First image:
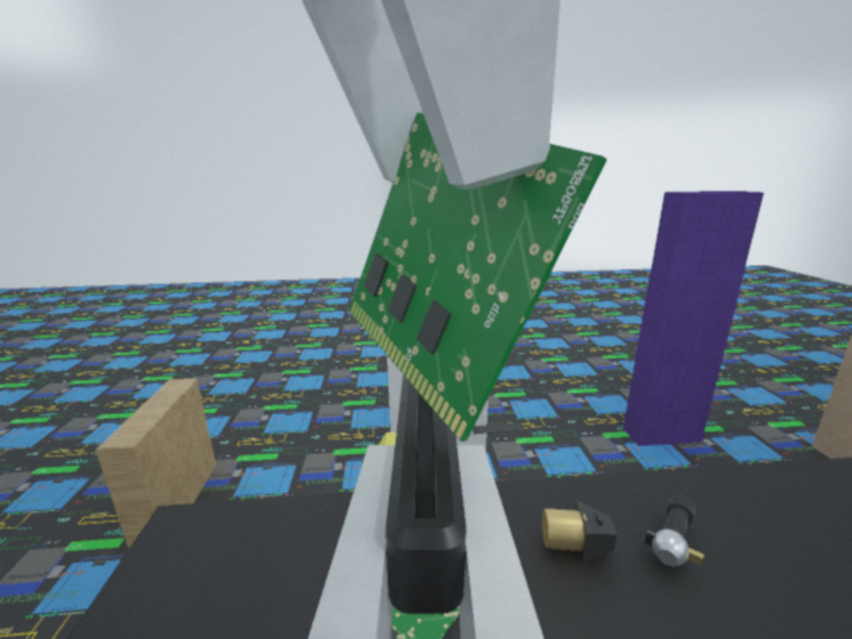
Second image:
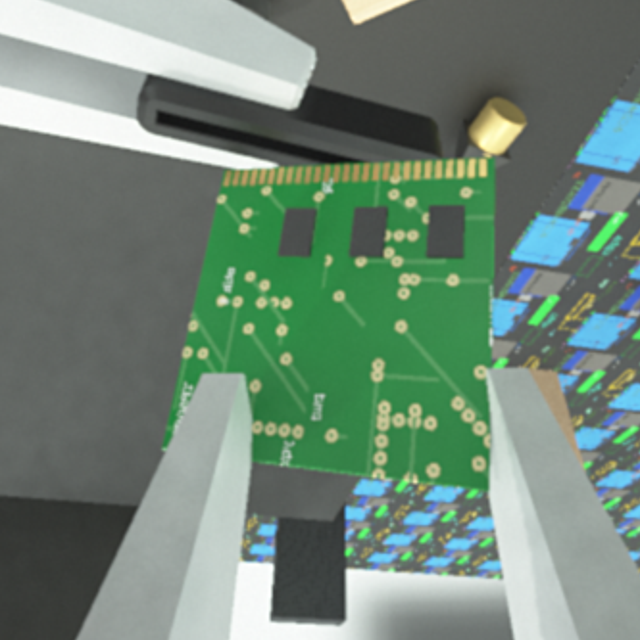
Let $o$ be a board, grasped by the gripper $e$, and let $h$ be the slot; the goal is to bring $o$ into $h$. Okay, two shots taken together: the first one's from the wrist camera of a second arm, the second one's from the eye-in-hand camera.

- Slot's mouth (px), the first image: (425, 418)
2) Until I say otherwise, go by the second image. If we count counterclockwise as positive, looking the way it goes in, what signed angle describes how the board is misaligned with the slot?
34.3°
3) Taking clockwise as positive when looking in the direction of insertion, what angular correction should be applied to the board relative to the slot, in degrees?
34.3°
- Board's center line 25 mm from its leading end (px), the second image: (335, 286)
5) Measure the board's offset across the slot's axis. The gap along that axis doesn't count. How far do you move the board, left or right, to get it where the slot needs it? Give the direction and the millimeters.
12 mm left
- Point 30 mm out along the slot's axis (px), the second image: (284, 261)
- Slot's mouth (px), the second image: (294, 150)
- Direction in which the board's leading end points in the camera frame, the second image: [0.12, -0.90, 0.41]
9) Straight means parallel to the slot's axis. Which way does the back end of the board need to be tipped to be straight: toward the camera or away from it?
The back end needs to be tipped toward the camera.
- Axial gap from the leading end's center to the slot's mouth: 9 mm
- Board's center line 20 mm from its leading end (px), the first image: (426, 289)
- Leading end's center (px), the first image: (396, 364)
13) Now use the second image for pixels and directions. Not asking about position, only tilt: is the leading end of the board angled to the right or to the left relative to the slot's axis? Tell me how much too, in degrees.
5.7° right
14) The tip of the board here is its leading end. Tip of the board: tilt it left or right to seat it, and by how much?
Left by 5.7°
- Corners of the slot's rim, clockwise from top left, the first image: (419, 363), (431, 363), (435, 517), (414, 517)
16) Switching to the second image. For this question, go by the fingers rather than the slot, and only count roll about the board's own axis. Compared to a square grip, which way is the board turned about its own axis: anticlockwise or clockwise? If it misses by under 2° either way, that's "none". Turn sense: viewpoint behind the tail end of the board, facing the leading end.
Anticlockwise
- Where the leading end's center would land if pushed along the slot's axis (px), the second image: (350, 137)
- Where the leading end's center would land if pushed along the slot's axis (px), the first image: (397, 395)
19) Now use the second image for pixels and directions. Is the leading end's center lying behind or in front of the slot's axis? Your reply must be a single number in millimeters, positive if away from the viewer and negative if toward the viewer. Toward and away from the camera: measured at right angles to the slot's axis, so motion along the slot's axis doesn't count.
-4
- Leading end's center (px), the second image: (350, 165)
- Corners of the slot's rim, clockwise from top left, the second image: (157, 111), (421, 176), (415, 186), (156, 123)
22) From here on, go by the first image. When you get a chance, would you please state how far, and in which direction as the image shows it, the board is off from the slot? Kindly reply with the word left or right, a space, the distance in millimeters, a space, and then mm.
left 7 mm
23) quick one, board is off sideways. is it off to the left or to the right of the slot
to the left
